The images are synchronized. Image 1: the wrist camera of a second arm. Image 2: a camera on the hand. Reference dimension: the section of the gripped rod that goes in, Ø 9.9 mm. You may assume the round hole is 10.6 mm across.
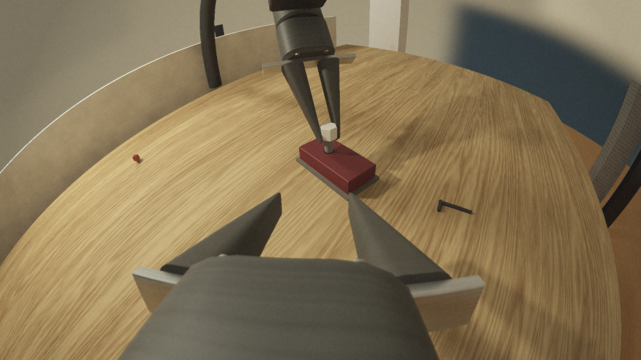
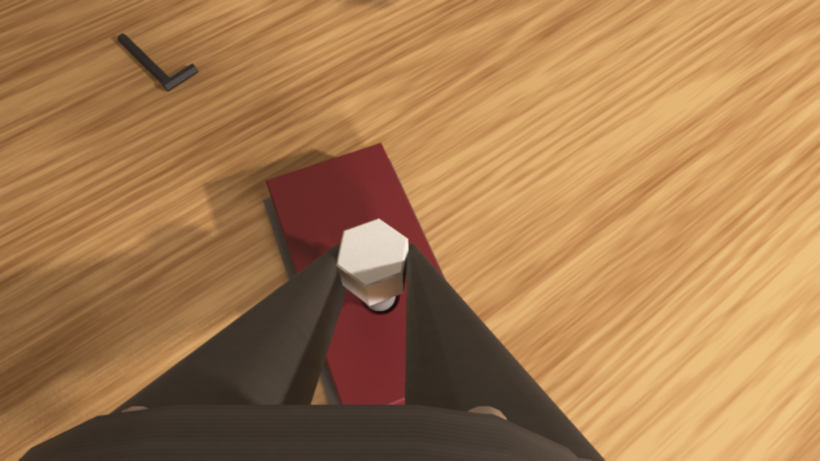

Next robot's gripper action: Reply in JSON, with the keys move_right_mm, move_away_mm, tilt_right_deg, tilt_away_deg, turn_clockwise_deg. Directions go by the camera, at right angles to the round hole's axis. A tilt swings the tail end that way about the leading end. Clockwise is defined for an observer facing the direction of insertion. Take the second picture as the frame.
{"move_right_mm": 0.1, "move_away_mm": -0.1, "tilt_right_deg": 0, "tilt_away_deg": 0, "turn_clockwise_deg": 0}
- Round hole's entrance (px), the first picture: (328, 150)
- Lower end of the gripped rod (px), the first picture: (328, 150)
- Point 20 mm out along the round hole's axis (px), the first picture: (328, 136)
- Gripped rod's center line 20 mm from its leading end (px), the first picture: (328, 136)
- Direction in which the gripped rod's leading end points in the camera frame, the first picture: [0.02, 0.72, 0.69]
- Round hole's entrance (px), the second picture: (380, 296)
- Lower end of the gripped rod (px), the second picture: (379, 295)
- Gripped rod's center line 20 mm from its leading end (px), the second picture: (375, 270)
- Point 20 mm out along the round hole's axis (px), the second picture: (376, 271)
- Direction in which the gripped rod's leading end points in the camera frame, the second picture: [0.01, 0.45, 0.89]
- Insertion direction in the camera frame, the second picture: [0.00, 0.45, 0.89]
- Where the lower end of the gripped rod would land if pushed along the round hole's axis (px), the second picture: (379, 295)
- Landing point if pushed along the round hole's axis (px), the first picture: (328, 150)
